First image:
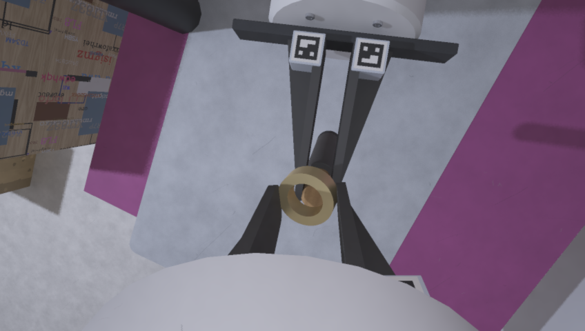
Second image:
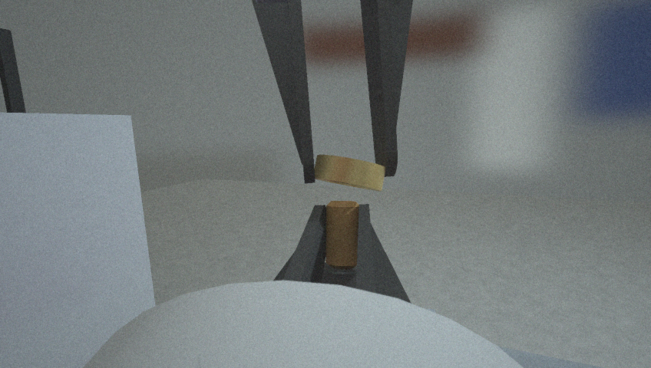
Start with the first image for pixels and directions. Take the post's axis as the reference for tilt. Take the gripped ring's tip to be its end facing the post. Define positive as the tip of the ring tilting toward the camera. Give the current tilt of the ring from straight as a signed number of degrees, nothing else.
4
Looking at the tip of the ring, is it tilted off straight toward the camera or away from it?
Toward
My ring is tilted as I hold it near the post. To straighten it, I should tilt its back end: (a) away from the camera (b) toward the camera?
b
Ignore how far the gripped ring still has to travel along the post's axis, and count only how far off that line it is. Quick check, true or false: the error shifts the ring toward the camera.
True
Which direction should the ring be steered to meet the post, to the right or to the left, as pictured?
It should be steered to the right.
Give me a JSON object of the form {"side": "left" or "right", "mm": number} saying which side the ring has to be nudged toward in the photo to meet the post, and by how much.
{"side": "right", "mm": 2.7}
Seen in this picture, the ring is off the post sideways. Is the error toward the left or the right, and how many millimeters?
Toward the left, 2.7 mm
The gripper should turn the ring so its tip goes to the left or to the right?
So the tip goes to the left.
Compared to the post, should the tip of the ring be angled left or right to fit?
Left.
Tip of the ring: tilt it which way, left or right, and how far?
9° to the left
